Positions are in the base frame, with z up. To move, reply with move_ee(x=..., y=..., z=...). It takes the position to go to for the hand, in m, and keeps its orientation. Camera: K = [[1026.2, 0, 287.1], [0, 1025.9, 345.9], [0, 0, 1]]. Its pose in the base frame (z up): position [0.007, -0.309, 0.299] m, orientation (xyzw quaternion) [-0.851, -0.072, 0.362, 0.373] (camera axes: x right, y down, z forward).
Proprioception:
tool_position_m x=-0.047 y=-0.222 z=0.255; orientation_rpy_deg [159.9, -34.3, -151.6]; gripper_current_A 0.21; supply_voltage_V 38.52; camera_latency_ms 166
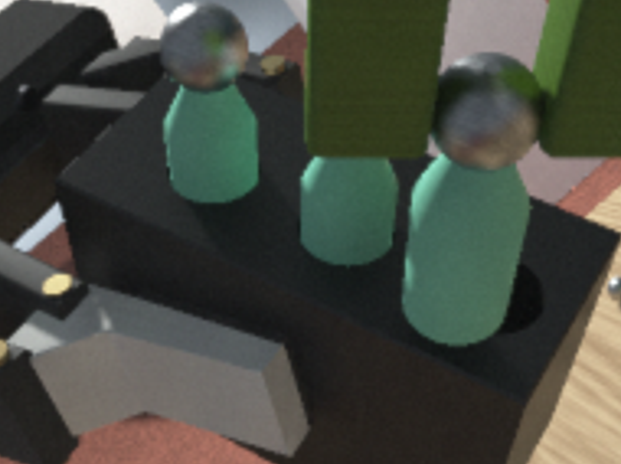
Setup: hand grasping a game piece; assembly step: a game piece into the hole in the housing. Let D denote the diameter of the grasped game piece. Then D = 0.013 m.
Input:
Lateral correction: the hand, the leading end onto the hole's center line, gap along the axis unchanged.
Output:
move_ee(x=-0.044, y=-0.214, z=0.253)
